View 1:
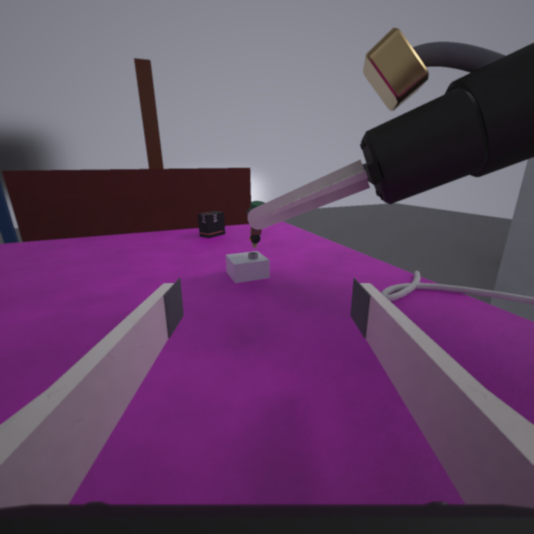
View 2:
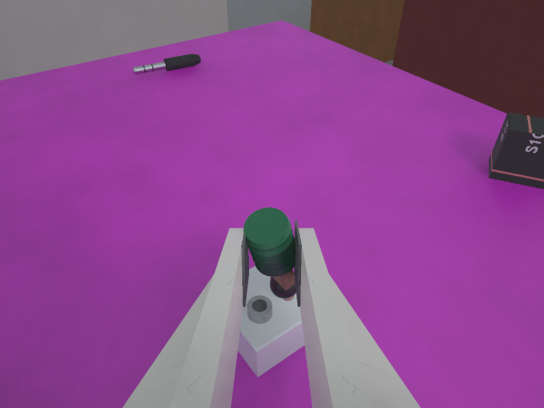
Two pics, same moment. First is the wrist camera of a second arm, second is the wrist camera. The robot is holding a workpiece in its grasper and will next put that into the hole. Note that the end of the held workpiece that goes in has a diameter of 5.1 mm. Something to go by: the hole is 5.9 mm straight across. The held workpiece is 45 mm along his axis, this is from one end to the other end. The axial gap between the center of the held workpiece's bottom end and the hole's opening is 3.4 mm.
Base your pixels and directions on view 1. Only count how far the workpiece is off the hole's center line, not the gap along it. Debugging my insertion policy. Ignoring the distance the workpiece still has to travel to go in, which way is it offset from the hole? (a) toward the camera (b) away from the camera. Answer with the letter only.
b

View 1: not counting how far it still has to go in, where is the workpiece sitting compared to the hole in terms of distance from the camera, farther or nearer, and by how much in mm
farther, 11 mm

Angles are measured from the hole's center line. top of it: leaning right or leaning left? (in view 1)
right

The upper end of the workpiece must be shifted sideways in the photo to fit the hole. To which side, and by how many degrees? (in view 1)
Left, 6.2°

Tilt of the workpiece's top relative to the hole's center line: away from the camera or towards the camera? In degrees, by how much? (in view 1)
Towards, 13.0°

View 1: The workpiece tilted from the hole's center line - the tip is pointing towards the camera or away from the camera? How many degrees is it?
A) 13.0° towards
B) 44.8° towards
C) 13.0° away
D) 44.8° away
C
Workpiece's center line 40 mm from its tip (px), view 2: (268, 234)
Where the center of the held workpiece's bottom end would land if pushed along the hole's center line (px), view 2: (288, 301)
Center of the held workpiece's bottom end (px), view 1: (254, 246)
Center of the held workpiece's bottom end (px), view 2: (288, 296)
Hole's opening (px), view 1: (253, 253)
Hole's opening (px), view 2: (259, 305)
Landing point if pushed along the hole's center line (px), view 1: (254, 250)
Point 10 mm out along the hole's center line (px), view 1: (252, 243)
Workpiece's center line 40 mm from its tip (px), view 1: (258, 208)
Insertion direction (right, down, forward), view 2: [0.00, 0.77, 0.64]
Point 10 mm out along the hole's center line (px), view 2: (259, 288)

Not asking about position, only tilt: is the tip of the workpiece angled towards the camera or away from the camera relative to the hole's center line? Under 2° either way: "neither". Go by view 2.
Away

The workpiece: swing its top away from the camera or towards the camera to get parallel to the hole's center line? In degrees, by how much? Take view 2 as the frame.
Away, 10.0°
